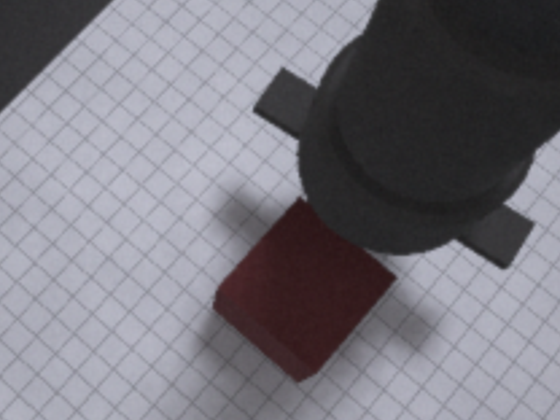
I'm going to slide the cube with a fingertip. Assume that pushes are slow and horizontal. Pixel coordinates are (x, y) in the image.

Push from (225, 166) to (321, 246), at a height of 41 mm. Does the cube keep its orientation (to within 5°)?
No
